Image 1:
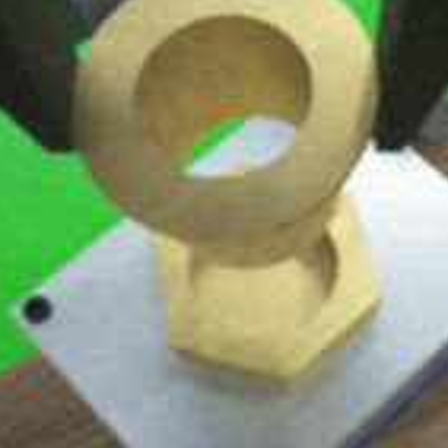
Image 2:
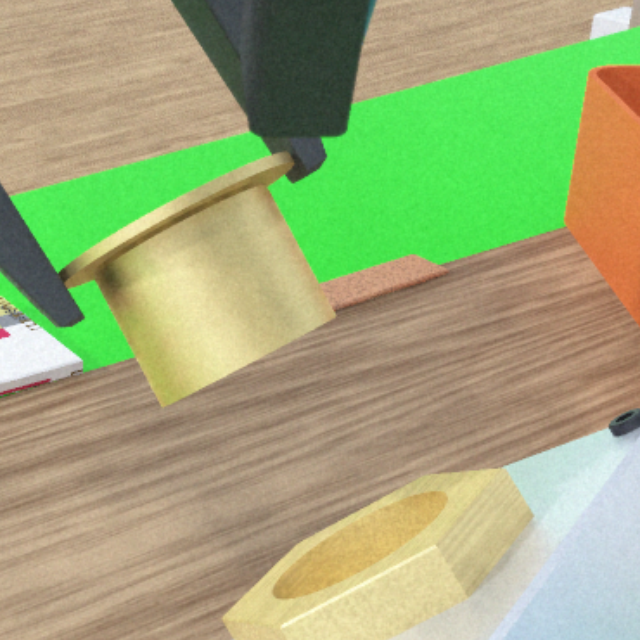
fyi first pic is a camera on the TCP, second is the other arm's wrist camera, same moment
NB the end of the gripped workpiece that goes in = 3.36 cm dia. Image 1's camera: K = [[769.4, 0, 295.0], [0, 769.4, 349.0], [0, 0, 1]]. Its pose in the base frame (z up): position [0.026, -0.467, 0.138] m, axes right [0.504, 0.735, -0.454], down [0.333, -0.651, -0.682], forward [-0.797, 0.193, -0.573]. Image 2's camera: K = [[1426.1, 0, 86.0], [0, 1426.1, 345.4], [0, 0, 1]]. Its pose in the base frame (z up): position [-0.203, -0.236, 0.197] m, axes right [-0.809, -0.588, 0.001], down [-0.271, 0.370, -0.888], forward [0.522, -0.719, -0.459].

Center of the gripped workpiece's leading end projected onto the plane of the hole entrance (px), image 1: [263, 265]
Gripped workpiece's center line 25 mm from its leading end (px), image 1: [225, 105]
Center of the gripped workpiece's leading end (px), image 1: [250, 182]
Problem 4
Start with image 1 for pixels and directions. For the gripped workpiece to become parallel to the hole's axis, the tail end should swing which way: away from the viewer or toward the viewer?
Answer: Away
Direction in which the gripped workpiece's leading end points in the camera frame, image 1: [0.09, 0.25, 0.96]
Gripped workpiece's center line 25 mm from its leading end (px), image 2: [180, 233]
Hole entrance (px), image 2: [358, 544]
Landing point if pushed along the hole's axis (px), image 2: [358, 543]
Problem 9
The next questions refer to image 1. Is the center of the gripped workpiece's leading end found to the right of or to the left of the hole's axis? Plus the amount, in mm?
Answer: 0 mm
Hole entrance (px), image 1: [263, 265]
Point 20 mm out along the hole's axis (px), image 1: [257, 224]
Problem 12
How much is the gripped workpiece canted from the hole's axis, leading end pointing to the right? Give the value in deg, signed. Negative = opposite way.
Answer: 4
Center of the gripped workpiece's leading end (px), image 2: [248, 362]
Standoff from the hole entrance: 36 mm
